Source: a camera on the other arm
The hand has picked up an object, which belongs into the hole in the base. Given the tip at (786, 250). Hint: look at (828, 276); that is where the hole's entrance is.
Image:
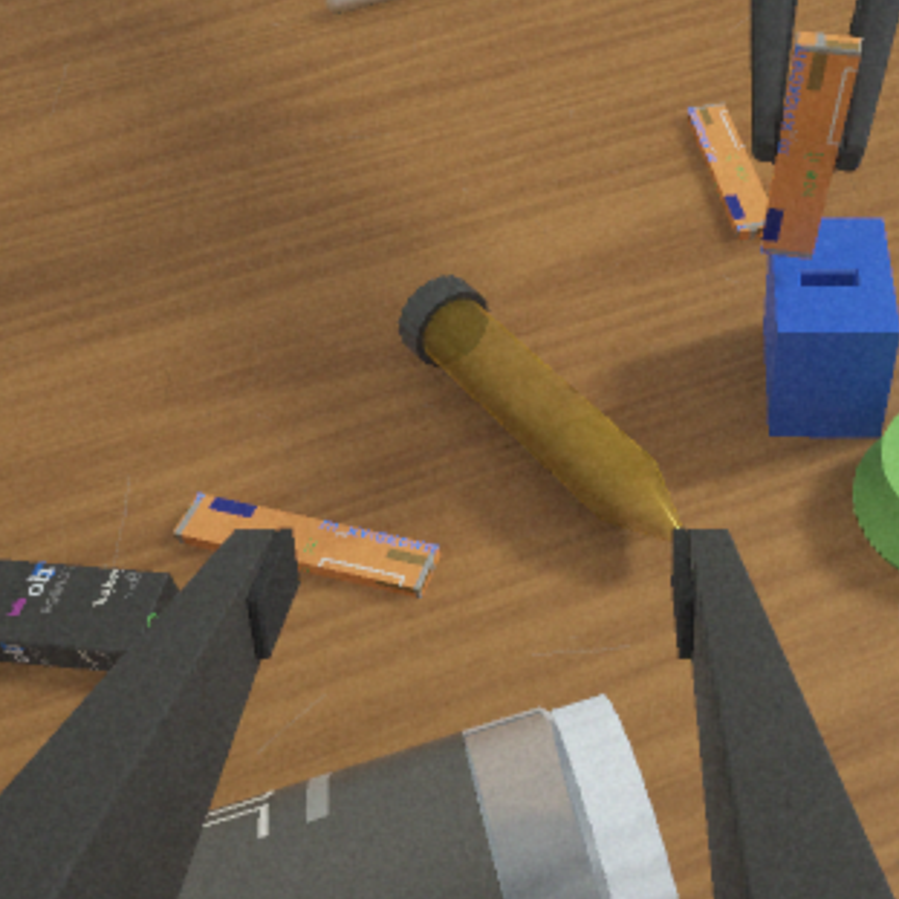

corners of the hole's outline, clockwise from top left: (800, 270), (855, 270), (857, 283), (801, 283)
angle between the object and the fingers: 74°
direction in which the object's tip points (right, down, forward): [0.01, 0.51, 0.86]
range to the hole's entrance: 34.3 cm
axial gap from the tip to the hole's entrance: 8 mm
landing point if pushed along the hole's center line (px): (784, 270)
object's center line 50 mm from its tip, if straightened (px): (798, 99)
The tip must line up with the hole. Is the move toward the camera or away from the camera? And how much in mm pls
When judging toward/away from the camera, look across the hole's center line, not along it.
toward, 1 mm
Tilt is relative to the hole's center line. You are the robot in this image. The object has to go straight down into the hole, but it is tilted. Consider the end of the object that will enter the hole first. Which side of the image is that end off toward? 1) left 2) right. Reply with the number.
1
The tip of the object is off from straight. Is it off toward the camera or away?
away
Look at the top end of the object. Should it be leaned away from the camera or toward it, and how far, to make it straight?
Away from the camera, 11 degrees
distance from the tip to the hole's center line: 13 mm
